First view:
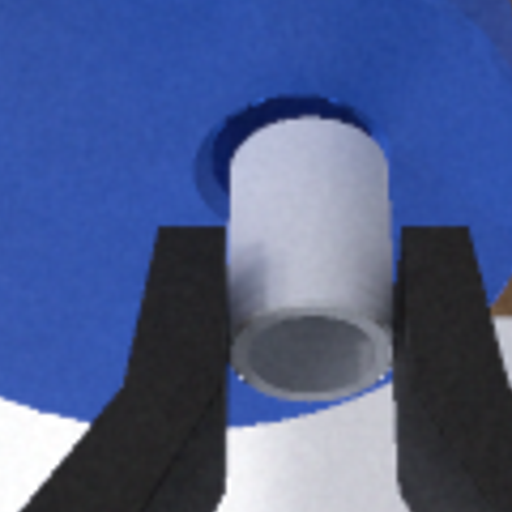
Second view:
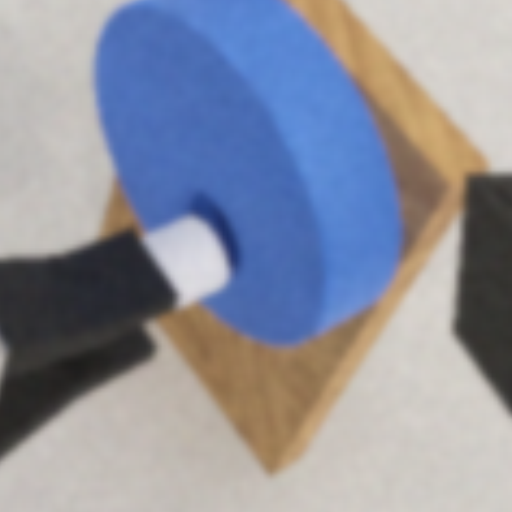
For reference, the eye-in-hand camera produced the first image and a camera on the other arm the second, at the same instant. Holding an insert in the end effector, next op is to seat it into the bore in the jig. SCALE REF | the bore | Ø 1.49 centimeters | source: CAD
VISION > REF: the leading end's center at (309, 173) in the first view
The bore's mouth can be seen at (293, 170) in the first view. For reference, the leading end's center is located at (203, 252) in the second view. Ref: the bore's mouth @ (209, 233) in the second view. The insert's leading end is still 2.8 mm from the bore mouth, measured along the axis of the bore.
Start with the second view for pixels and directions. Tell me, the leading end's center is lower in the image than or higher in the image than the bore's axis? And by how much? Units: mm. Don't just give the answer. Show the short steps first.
Leading end at (203, 252), bore at (209, 233)
Gap along the axis ≈ 2.8 mm
Pushed straight in, it lands at (215, 245)
Its miss has a component of 14.3 px toward the bottom of the picture
Scale that way ≈ 5.63 px/mm
Offset = 14.3 / 5.63 = 2.5 mm
Answer: 2.5 mm lower

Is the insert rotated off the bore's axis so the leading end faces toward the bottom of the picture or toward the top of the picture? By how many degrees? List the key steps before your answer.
Leading end at (203, 252)
10 mm back along its center line: (157, 274)
If it were straight, that would be at (158, 276)
The difference has a component of 2.7 px toward the top of the picture
At about 5.73 px/mm, that's 2.7 / 5.73 = 0.5 mm
Its tail end leans asin(0.5 / 10) = 3° that way, so its leading end points toward the bottom of the picture
Answer: 3° down
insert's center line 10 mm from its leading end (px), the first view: (310, 261)
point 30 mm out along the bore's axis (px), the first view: (312, 440)
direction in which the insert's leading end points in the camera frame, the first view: [0.00, -0.81, 0.59]
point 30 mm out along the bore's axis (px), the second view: (70, 307)
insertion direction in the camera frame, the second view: [0.85, -0.39, 0.35]
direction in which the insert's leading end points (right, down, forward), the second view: [0.86, -0.34, 0.37]
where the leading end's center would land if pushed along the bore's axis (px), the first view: (307, 151)
